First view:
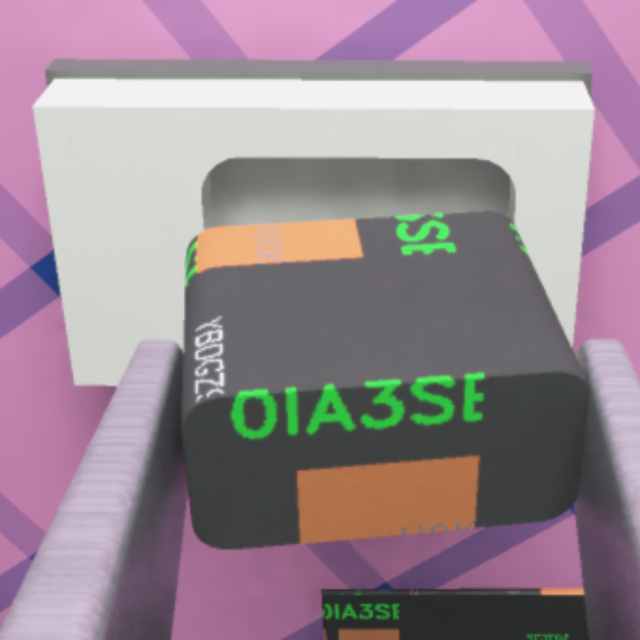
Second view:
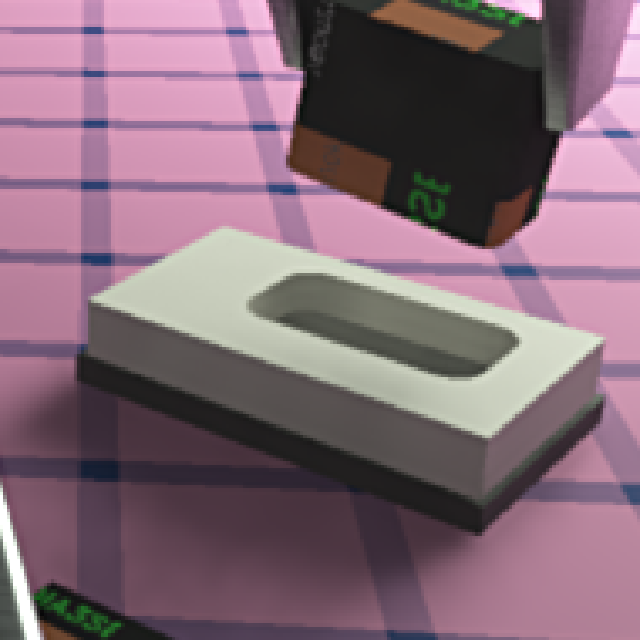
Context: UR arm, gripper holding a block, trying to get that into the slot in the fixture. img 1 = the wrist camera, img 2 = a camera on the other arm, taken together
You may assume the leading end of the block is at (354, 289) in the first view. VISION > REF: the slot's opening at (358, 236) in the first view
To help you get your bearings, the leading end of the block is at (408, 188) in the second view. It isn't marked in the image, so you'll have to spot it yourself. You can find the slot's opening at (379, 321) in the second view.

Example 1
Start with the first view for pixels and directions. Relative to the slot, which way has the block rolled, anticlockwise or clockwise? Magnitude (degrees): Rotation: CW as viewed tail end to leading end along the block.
0 deg

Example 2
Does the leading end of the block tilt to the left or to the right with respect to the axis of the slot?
Left

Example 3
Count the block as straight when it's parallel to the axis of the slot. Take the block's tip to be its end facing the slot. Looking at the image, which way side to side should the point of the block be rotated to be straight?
Right

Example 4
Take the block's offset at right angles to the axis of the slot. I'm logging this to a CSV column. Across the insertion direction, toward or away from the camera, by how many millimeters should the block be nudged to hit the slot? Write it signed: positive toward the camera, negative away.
-4.8

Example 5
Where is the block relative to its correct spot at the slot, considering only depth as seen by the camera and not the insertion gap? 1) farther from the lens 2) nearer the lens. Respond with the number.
2

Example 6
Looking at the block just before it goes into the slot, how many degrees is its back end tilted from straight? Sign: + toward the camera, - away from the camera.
-3°

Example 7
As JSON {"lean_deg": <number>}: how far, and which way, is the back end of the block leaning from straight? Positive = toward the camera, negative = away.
{"lean_deg": -3}
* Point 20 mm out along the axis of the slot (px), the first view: (353, 303)
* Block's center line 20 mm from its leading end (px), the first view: (373, 384)
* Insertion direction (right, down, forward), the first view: [0.02, -0.47, 0.88]
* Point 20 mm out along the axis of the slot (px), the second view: (391, 221)
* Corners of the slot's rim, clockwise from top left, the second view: (232, 309), (302, 266), (531, 335), (468, 386)
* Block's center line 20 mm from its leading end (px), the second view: (433, 88)
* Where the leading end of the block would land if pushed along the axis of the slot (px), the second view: (393, 313)
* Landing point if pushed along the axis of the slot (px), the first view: (360, 207)
